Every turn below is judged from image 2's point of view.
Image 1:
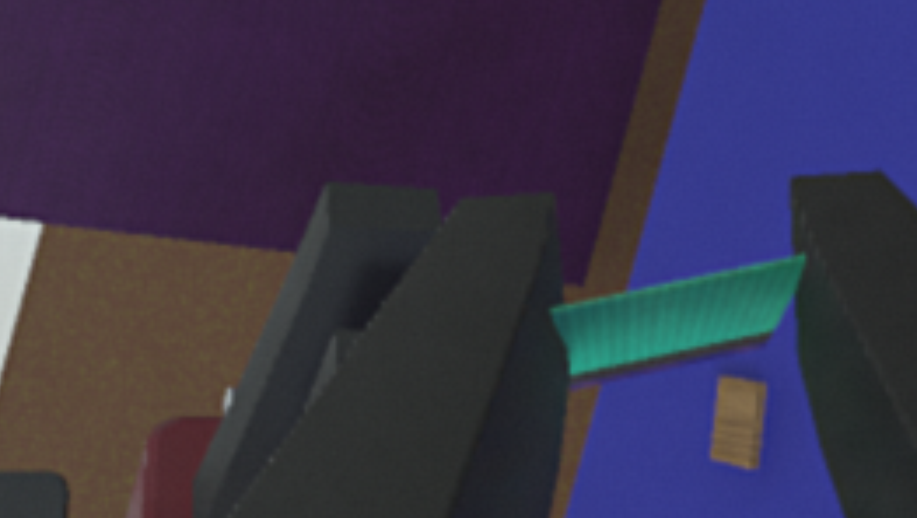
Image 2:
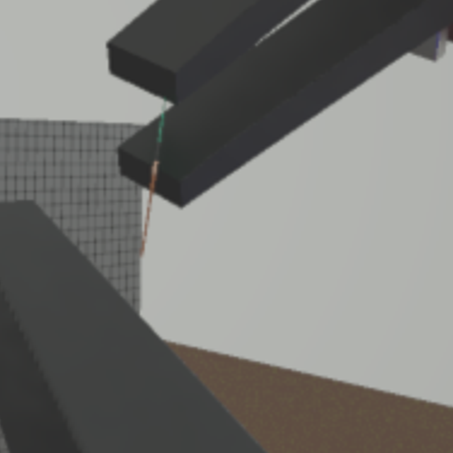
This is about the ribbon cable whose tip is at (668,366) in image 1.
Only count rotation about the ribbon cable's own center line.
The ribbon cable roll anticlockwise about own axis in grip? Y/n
no
